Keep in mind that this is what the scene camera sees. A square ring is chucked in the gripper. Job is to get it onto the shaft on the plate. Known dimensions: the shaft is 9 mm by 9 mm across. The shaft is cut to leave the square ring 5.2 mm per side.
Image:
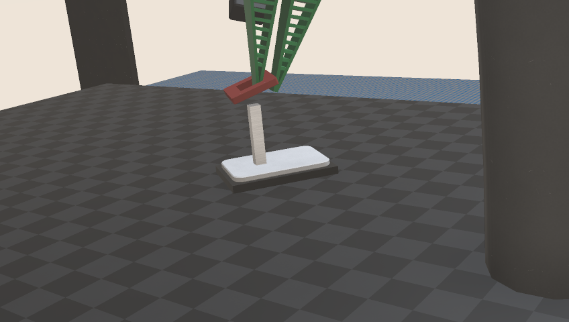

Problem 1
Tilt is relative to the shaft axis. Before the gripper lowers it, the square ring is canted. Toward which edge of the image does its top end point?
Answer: Left
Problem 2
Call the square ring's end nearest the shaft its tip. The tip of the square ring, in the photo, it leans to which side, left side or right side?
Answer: right
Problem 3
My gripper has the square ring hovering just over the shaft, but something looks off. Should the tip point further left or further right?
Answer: Further left.
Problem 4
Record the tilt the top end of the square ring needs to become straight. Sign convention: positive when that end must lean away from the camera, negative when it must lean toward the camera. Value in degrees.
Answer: 5°
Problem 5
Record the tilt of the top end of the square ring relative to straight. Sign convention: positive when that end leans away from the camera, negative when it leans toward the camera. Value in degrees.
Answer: -5°
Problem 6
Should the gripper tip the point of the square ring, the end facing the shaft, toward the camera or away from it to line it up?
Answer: Toward the camera
